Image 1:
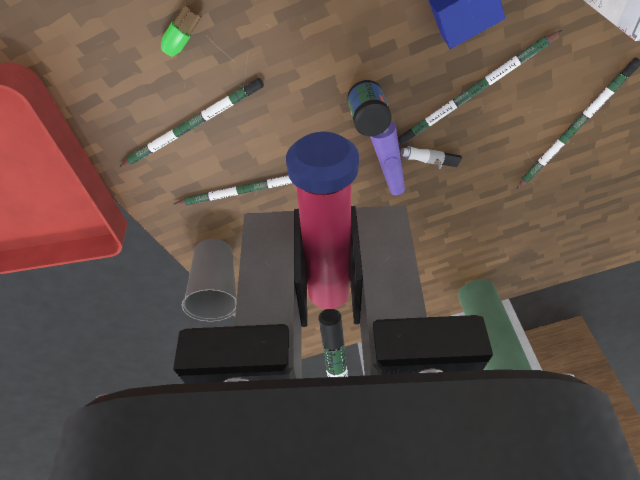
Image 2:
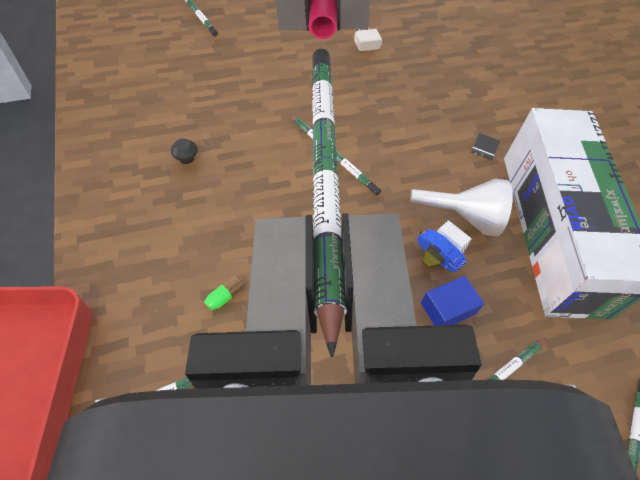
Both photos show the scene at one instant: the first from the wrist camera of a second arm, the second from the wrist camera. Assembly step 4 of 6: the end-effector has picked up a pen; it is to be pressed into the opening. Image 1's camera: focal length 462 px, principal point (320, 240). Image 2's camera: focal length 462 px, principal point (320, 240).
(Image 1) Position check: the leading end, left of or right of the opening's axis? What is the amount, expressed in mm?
0 mm
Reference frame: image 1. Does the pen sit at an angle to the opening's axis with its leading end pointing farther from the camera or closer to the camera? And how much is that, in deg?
12° farther
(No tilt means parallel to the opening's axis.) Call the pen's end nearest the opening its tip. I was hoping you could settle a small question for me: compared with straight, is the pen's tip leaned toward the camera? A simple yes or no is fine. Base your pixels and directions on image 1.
No
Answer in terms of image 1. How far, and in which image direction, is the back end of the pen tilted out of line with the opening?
3° to the right
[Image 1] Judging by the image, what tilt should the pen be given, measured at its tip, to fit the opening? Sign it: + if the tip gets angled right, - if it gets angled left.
3°
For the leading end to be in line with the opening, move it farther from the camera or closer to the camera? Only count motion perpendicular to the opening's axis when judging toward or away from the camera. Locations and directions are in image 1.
Closer
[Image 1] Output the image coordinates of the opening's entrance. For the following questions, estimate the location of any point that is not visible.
(328, 291)
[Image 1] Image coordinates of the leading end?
(329, 314)
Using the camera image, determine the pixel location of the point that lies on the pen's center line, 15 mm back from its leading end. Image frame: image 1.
(333, 344)
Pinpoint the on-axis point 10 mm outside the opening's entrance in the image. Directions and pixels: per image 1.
(329, 308)
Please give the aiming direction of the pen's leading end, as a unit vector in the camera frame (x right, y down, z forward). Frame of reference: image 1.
[-0.10, -0.78, -0.61]
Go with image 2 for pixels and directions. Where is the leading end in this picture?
(321, 56)
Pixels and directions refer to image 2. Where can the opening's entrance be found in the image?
(322, 26)
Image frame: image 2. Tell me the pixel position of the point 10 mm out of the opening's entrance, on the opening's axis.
(321, 41)
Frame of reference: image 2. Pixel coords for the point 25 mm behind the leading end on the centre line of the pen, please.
(322, 86)
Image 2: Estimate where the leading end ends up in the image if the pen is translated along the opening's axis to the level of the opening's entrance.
(322, 30)
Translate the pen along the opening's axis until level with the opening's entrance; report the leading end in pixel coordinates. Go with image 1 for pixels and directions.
(328, 285)
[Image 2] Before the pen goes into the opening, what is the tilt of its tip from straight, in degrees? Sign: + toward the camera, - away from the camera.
-13°
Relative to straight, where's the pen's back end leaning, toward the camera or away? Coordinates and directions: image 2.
It's leaning toward the camera.
